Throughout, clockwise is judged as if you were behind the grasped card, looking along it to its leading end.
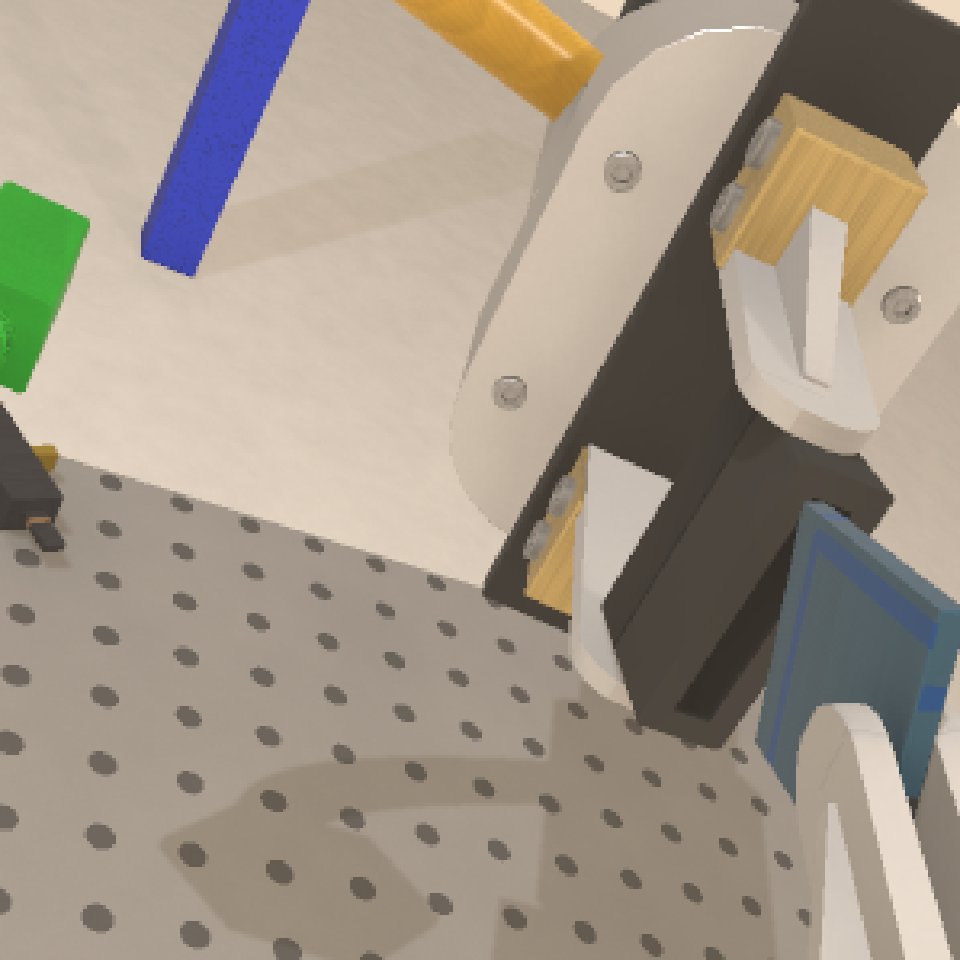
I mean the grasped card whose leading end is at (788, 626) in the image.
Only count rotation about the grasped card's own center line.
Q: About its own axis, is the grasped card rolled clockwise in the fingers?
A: yes
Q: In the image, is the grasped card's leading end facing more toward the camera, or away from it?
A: away
